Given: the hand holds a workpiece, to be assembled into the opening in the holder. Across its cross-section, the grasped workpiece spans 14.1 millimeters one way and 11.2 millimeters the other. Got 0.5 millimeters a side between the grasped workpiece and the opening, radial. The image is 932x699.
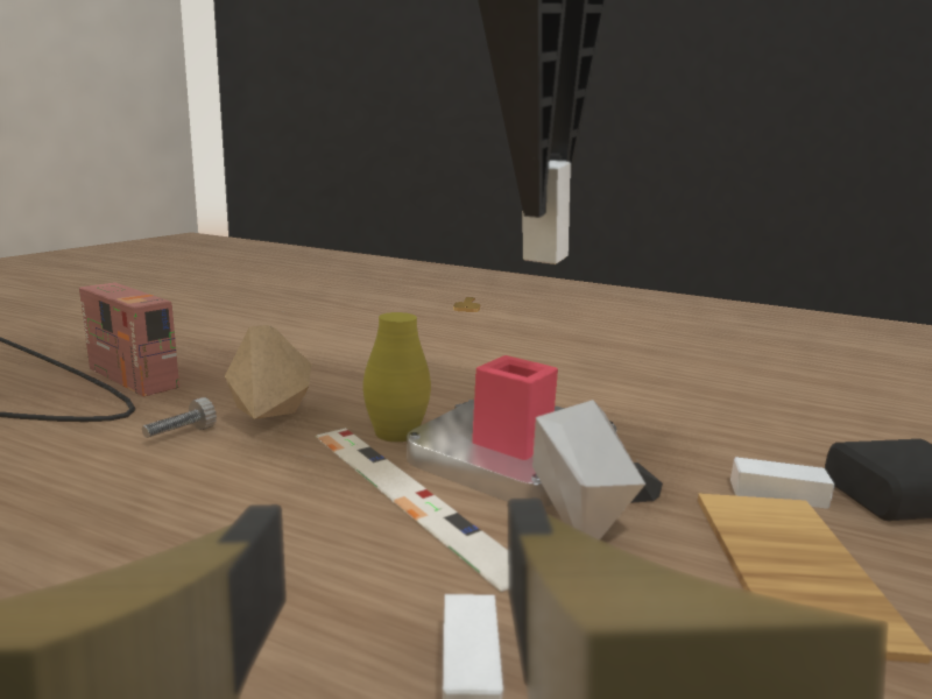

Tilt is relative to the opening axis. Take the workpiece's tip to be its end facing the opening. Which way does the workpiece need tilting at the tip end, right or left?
Left
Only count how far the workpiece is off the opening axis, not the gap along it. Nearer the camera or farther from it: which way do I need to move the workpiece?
Farther from it.
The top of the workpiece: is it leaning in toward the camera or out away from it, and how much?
In toward the camera, 8 degrees
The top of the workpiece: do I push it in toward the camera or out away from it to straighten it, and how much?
Out away from the camera, 8 degrees
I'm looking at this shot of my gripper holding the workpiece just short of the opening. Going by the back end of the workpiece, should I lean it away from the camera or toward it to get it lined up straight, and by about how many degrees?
Away from the camera, 8°
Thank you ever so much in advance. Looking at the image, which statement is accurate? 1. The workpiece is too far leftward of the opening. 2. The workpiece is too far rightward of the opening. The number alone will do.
2
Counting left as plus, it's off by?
-8.1 mm
